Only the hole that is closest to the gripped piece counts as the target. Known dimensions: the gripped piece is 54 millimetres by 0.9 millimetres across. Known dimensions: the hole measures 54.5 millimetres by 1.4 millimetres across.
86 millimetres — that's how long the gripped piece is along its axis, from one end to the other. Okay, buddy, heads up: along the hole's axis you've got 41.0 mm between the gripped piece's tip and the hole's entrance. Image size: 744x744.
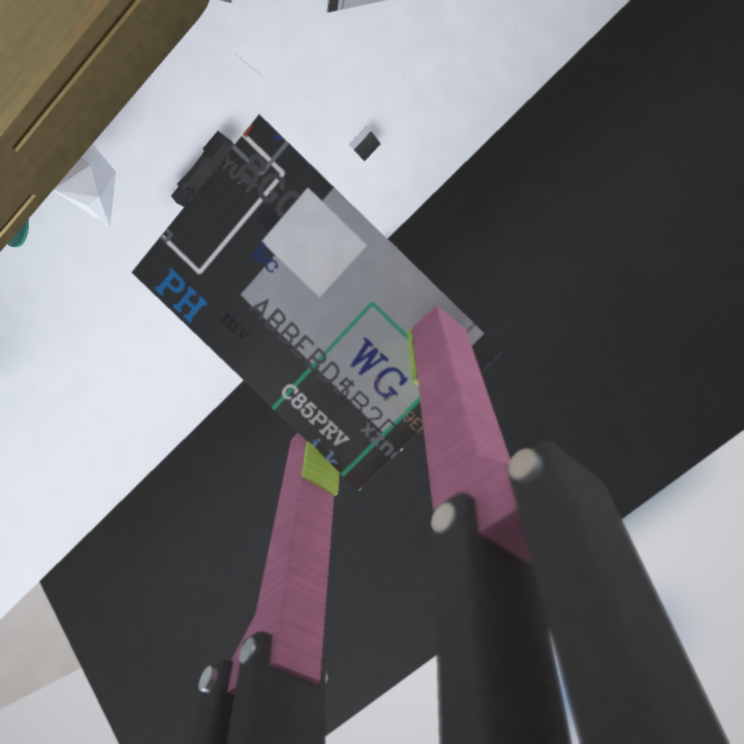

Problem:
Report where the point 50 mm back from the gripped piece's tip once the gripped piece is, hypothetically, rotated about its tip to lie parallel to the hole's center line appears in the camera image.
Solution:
[322, 337]

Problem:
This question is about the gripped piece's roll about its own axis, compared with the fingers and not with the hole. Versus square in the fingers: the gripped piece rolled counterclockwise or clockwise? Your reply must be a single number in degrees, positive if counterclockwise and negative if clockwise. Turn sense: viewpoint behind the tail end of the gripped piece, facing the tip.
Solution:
-15

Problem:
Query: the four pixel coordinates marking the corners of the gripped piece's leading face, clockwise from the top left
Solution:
[255, 117], [256, 118], [135, 268], [133, 268]

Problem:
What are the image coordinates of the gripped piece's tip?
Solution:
[193, 196]

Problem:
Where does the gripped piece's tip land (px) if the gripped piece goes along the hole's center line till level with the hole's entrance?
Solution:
[84, 77]

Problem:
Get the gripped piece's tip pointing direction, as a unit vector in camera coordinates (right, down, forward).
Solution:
[-0.72, -0.70, -0.02]

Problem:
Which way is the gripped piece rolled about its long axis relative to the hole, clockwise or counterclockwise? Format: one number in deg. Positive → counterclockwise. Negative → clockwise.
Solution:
0

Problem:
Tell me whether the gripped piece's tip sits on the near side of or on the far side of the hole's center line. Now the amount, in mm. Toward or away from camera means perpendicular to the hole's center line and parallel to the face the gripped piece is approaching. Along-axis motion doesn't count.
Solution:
Far side, 3.1 mm

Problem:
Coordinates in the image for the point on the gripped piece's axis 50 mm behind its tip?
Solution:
[330, 329]

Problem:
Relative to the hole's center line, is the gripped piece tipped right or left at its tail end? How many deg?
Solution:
Right, 3 degrees

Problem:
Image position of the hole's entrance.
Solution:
[78, 70]

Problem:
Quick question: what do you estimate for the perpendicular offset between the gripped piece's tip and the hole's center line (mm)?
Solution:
3.1 mm

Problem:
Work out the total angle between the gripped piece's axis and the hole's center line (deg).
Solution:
4 degrees
